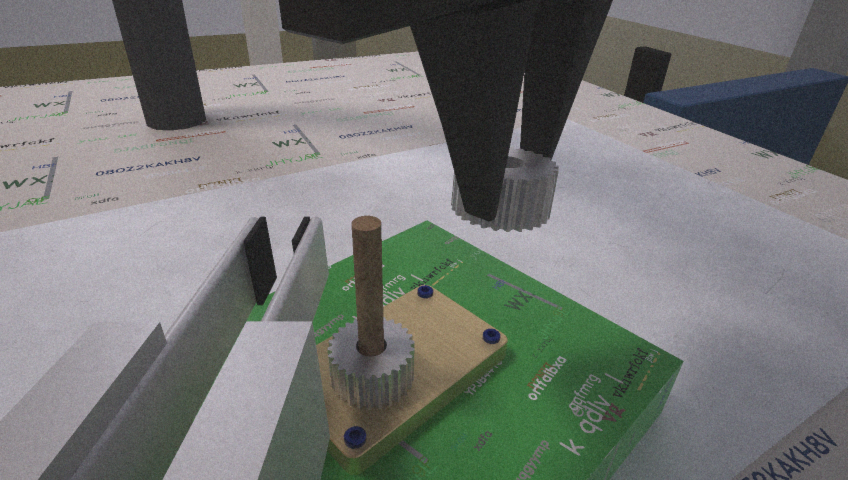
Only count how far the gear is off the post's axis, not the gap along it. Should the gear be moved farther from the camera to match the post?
No
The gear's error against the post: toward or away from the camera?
Away
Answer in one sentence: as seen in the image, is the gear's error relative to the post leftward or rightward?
Its error is rightward.
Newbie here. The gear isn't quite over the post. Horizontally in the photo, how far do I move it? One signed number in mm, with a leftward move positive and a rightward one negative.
+37.7 mm
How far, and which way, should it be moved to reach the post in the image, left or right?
37.7 mm left
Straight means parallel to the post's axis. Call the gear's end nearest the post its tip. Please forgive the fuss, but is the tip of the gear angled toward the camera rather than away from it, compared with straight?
Yes
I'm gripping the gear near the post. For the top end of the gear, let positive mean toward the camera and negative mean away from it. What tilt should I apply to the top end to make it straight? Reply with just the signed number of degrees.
4.6
